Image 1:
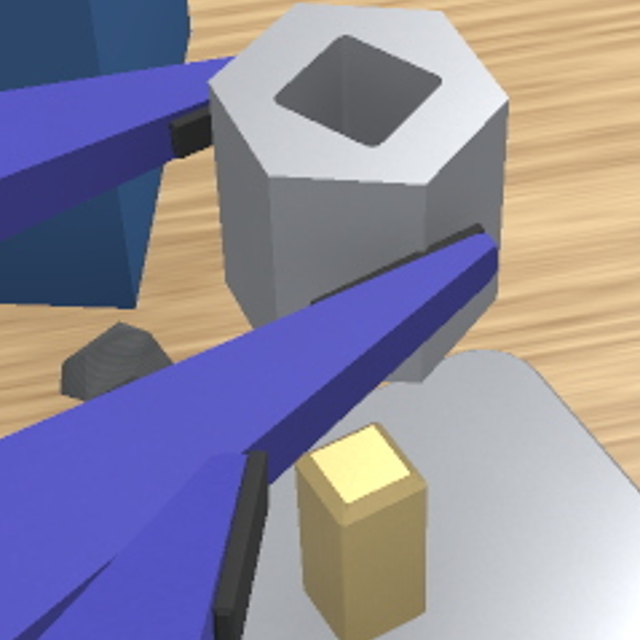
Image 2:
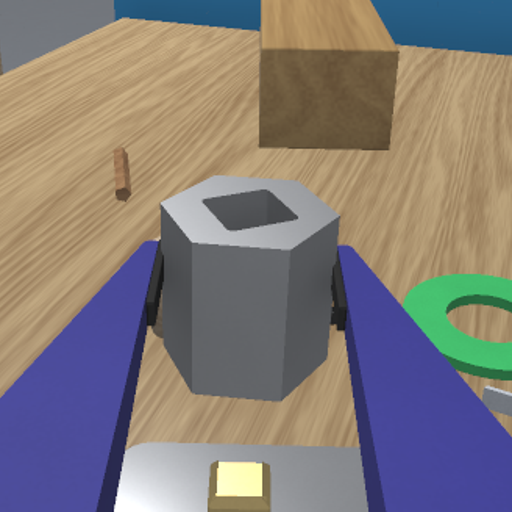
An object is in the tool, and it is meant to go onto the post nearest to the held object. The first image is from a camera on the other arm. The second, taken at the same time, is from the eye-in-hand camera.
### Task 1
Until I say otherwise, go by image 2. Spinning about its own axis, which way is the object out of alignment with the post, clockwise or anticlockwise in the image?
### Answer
It's out anticlockwise.
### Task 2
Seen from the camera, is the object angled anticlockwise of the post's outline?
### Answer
Yes
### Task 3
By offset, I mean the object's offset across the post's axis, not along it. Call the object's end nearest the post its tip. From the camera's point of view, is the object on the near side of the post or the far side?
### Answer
The far side.
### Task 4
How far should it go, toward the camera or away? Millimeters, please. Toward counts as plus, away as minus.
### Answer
+0.6 mm
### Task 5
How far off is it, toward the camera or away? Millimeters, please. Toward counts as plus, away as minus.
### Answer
-0.6 mm
